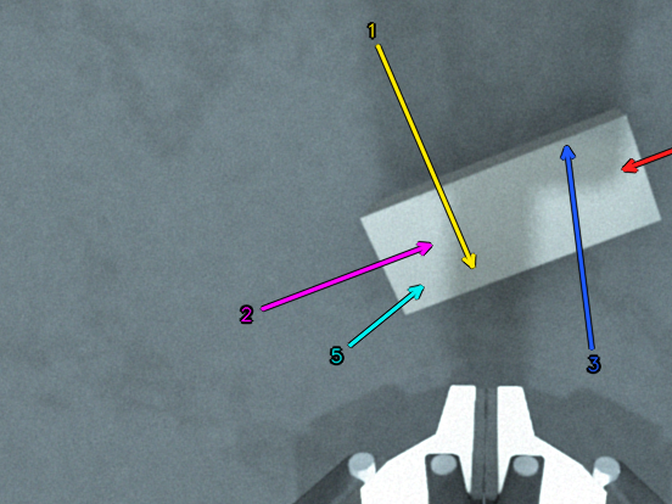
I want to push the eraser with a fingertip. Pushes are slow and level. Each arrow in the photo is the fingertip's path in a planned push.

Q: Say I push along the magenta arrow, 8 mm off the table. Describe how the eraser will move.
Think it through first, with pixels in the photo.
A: The push goes from (262, 308) to (429, 245).
In the photo, it goes mostly right.
The center of mass is at (510, 211).
The push's line passes through the center of mass.
Pushing right, through the center of mass, slides it with almost no turn.
Answer: It slides along with almost no turn.
